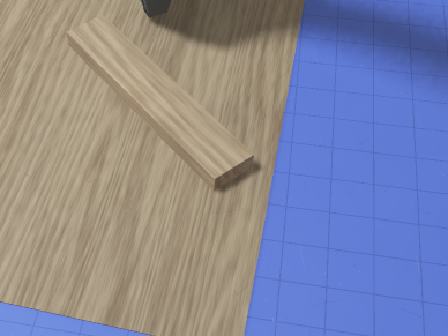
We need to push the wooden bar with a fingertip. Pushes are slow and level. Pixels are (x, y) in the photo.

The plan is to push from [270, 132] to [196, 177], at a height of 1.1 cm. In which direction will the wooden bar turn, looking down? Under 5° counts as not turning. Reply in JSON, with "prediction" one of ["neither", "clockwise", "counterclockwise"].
{"prediction": "clockwise"}
